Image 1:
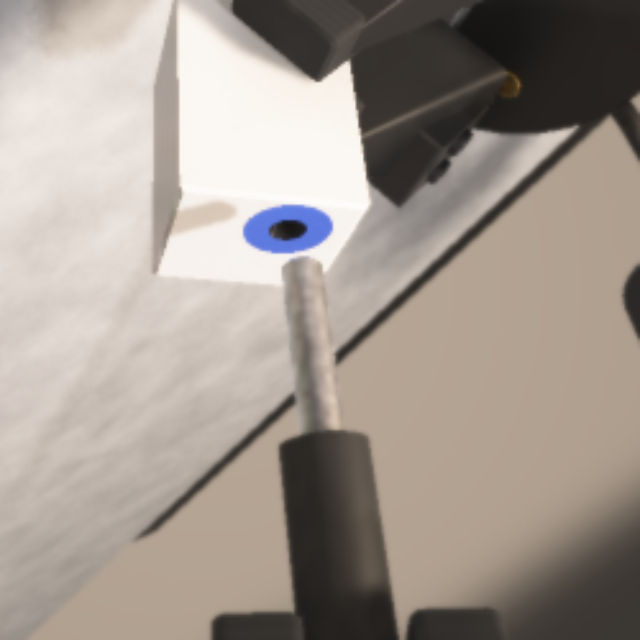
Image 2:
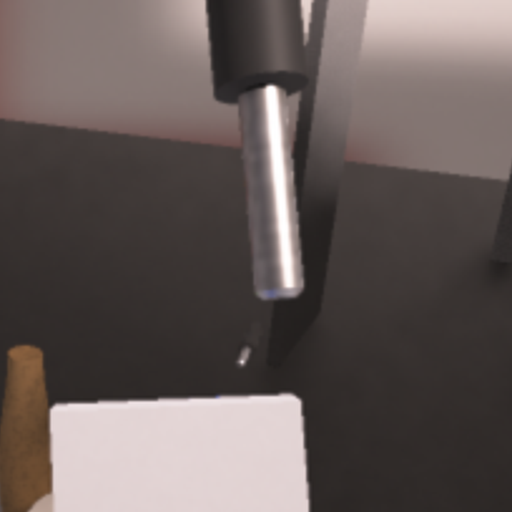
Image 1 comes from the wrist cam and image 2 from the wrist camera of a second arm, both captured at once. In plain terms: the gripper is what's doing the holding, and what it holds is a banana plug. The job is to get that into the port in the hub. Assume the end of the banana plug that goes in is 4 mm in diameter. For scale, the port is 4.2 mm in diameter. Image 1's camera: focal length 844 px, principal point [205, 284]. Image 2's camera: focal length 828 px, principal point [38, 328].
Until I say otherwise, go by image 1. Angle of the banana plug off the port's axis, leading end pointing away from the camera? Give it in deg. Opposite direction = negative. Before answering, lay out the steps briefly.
If it were straight, the banana plug would be seen about 60° from end-on
It's seen about 62° from end-on
Its tail end leans 62 - 60 = 2° farther from the camera, so its leading end points closer to the camera
Final answer: -2
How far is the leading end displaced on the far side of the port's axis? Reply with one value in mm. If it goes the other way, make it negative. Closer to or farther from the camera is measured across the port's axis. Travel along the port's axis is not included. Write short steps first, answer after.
Image 1: leading end at [300, 262], port at [287, 230]
Image 2: leading end at [279, 298], port at [206, 400]
Let g be the gap along the axis, d the offset away from image 1's camera, and s the offset to the right in image 1
s ≈ 1.0 mm
In image 1 it looks 3.3 mm out along the axis: 0.85 g + 0.53 d = 3.3
In image 2 it looks 6.6 mm across the axis (right is positive): -0.88 d + 0.48 s = 6.6
Solving: g = 8.2 mm, d = -7.0 mm
Final answer: -7.0
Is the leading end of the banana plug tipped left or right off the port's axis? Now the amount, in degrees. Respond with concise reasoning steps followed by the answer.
Leading end at [300, 262]
30 mm back along its center line: [341, 589]
If it were straight, that would be at [331, 587]
The difference has a component of 10.5 px right
At about 12.56 px/mm, that's 10.5 / 12.56 = 0.8 mm
Its tail end leans asin(0.8 / 30) = 2° that way, so its leading end points left
Final answer: 2° left
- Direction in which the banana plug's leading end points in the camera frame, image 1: [-0.06, -0.89, 0.45]
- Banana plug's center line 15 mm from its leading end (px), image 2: [263, 123]
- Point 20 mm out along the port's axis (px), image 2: [191, 161]
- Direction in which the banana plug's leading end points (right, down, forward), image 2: [0.07, 0.99, -0.07]
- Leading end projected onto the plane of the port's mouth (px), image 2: [287, 397]
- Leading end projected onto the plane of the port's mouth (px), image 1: [294, 192]
